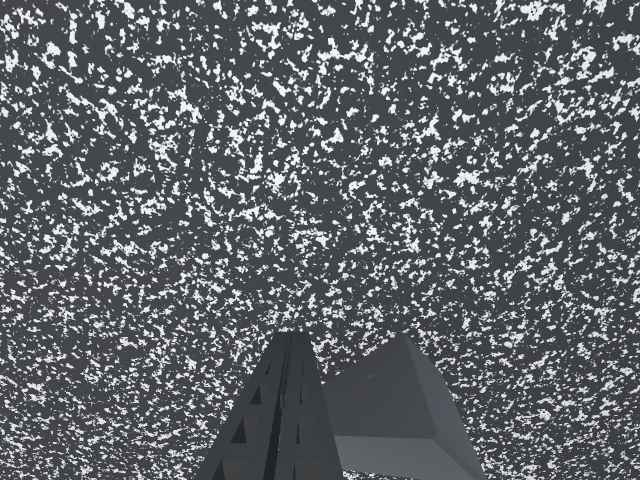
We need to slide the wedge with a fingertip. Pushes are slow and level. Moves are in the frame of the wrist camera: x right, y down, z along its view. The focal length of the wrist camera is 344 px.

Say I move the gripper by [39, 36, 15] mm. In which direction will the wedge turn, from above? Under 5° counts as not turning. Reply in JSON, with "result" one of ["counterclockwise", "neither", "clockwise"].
{"result": "clockwise"}

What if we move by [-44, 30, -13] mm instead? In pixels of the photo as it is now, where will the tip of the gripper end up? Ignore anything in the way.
[136, 455]

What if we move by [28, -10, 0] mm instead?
[378, 308]
